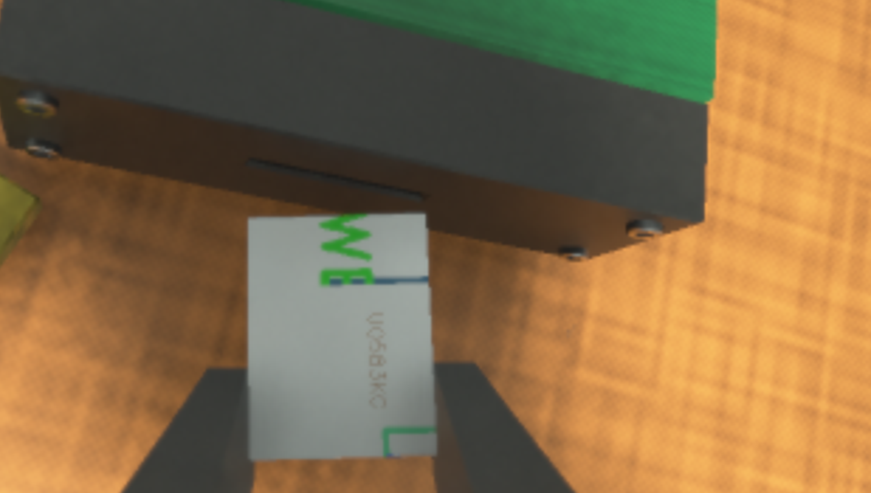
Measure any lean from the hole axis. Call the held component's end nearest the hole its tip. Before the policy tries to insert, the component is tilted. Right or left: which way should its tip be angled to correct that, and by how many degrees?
Right, 9 degrees
